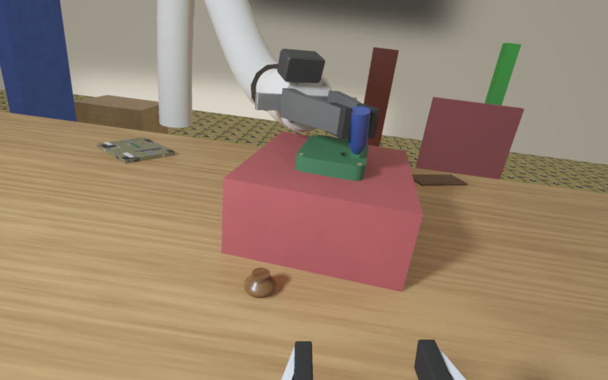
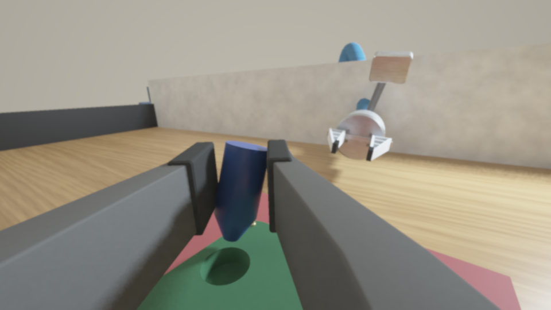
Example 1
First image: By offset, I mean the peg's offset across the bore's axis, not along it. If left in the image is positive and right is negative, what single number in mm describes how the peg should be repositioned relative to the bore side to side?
+5.1 mm
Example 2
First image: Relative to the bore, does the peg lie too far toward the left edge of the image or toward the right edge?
It lies too far toward the right edge.
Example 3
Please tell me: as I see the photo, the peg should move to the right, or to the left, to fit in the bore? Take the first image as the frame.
To the left
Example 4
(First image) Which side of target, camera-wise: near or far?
Near.
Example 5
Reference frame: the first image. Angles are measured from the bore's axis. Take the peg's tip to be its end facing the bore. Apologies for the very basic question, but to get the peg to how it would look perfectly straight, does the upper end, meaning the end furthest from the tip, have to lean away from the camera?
Yes
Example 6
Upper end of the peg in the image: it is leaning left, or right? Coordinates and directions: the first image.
left
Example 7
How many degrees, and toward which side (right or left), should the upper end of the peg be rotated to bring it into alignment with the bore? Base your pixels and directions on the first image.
6° to the right
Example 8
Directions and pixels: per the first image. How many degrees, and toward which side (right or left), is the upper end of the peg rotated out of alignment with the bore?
6° to the left
